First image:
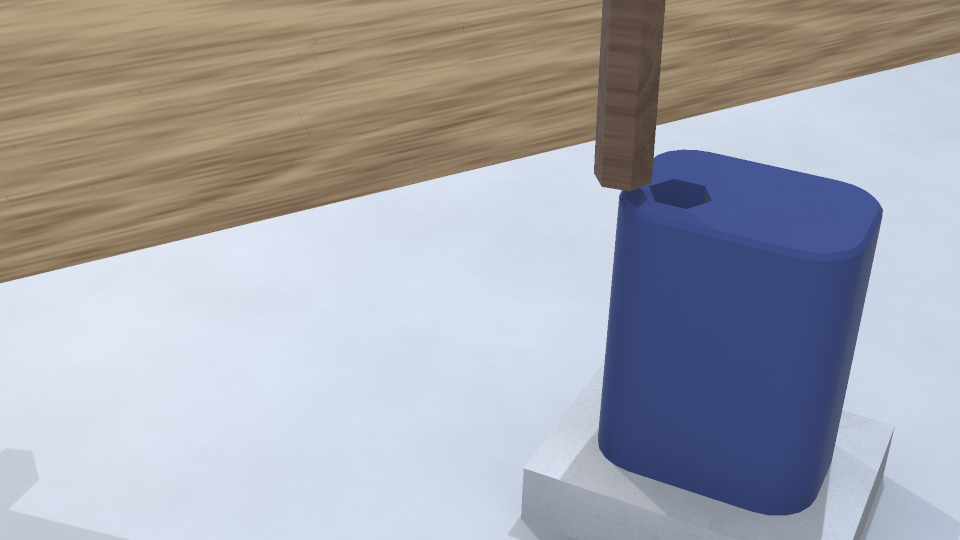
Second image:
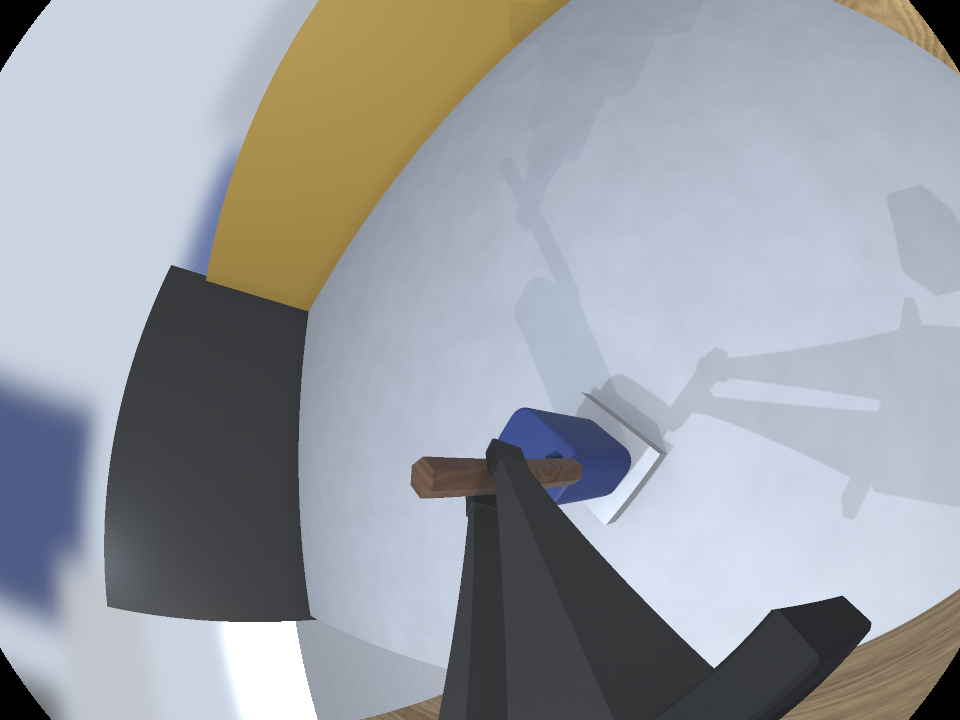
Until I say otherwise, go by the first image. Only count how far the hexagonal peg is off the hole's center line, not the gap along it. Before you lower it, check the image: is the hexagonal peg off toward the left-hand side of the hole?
Yes

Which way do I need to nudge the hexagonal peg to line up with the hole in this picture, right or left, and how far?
Right, 12.9 mm

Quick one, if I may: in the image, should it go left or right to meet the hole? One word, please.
right

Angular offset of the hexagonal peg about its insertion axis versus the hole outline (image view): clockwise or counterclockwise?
counterclockwise

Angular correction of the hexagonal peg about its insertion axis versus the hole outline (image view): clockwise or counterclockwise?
clockwise

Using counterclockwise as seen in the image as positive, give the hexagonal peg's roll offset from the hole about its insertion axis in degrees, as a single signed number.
6.6
